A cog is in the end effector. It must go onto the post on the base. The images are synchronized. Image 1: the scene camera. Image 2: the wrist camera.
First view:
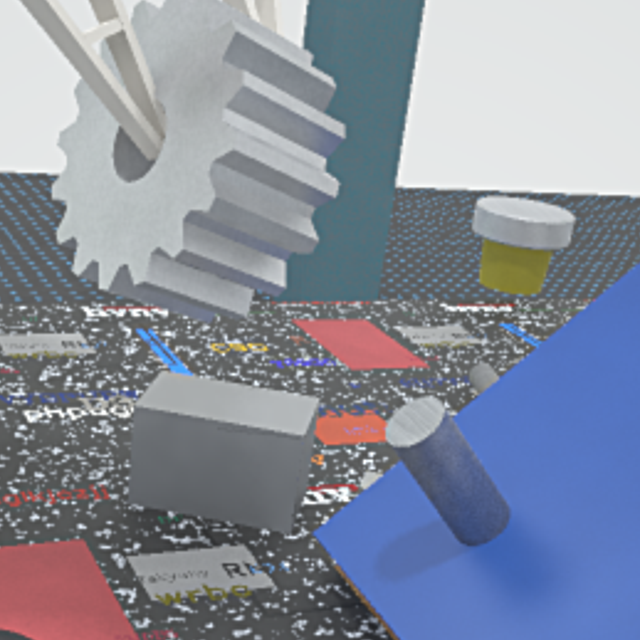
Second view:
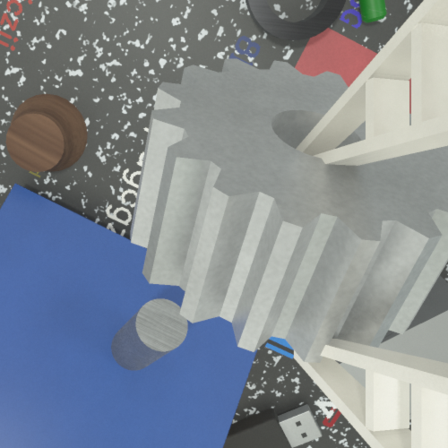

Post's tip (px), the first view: [414, 421]
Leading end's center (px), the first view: [240, 185]
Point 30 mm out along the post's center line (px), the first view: [343, 316]
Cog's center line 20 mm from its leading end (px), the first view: [151, 145]
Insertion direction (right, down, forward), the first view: [0.51, 0.60, 0.61]
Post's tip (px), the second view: [162, 324]
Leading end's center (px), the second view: [274, 249]
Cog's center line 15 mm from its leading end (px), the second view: [301, 176]
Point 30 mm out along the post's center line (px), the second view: [197, 295]
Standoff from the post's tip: 62.2 mm
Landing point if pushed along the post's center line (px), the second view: [175, 324]
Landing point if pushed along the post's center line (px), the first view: [401, 420]
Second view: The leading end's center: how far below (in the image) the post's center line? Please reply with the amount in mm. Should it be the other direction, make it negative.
-0.3
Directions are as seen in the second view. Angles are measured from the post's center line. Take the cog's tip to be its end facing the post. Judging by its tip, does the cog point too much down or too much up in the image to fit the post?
down
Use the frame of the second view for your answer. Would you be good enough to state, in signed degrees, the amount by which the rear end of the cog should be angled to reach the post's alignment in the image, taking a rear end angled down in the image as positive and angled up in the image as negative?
+31°
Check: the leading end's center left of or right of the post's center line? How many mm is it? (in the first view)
Left, 2.0 mm
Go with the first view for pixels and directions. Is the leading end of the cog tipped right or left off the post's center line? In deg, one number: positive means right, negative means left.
24
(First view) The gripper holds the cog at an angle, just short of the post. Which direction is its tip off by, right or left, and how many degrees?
Right, 24 degrees
